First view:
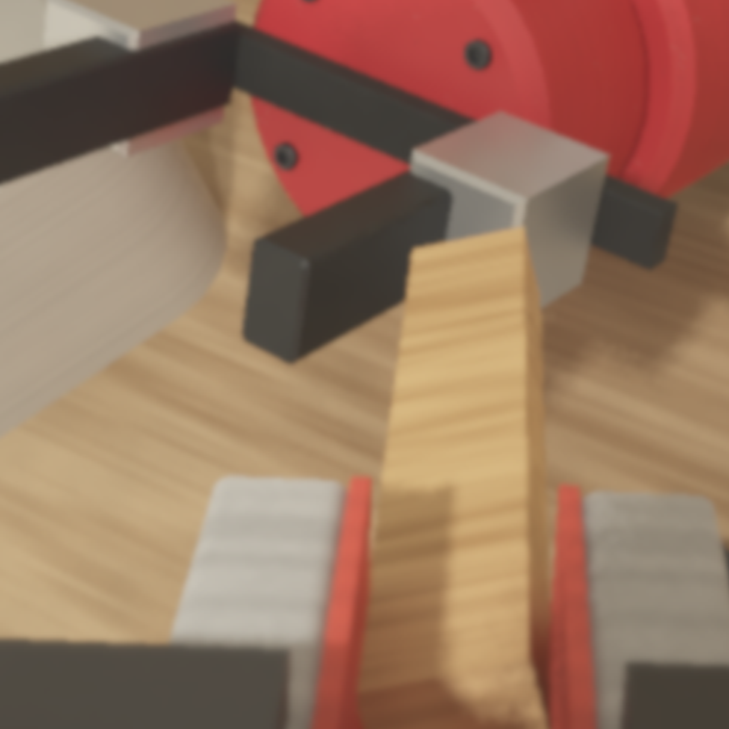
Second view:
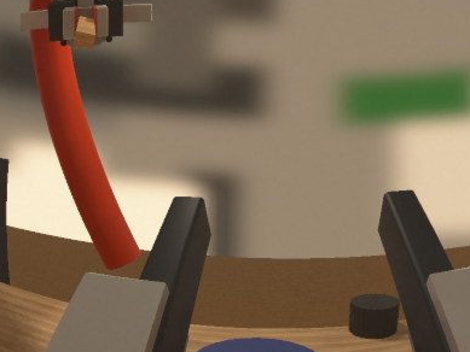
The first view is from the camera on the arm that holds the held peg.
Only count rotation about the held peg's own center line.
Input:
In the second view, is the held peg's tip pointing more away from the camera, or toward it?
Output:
toward
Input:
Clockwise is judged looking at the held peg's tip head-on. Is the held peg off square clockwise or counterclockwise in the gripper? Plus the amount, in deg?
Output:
16 deg clockwise
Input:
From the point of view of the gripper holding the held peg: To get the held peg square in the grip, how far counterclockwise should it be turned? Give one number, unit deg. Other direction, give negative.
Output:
-16
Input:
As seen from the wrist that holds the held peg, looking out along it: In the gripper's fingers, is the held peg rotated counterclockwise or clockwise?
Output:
counterclockwise
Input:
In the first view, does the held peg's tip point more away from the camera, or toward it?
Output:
away
